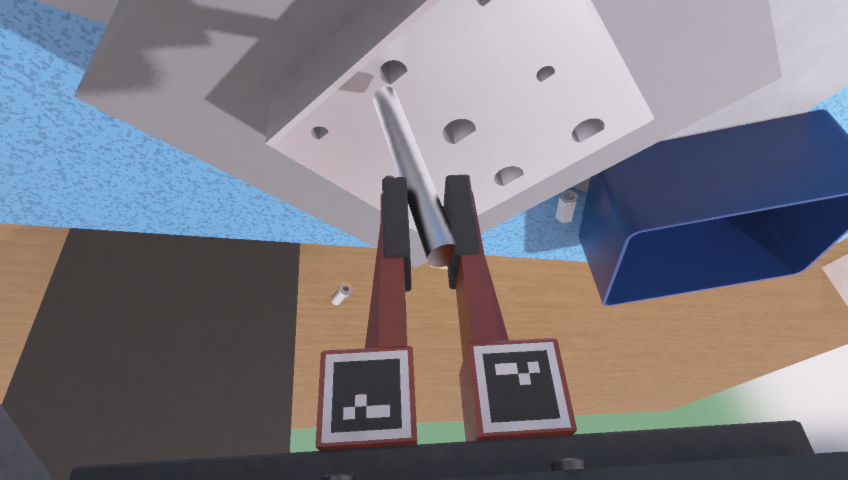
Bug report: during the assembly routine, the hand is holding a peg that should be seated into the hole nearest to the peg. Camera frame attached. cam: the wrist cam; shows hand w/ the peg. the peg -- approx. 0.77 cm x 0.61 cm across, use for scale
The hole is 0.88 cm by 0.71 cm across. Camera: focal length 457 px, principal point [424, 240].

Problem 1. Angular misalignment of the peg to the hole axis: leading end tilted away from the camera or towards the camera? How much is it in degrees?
7 degrees away

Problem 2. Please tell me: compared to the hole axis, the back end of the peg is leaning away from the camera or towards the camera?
towards

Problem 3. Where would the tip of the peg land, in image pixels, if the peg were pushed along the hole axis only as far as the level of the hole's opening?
[384, 82]

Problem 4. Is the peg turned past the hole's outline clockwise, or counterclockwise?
counterclockwise

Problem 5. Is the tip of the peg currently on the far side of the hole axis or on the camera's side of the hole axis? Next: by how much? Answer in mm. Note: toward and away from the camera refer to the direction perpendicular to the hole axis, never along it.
4 mm to the far side

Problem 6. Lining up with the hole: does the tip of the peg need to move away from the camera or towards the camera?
towards

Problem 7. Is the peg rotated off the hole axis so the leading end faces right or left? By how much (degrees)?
9 degrees left

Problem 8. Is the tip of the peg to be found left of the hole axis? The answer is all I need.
yes

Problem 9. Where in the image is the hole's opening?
[393, 72]

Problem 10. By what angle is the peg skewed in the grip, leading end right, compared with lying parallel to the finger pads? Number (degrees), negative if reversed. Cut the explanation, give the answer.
-11

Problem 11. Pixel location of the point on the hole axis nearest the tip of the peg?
[395, 87]

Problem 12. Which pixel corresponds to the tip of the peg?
[385, 98]

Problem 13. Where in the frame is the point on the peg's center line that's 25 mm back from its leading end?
[403, 146]

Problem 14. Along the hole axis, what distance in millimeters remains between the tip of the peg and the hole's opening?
7 mm

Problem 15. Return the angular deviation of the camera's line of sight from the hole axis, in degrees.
36
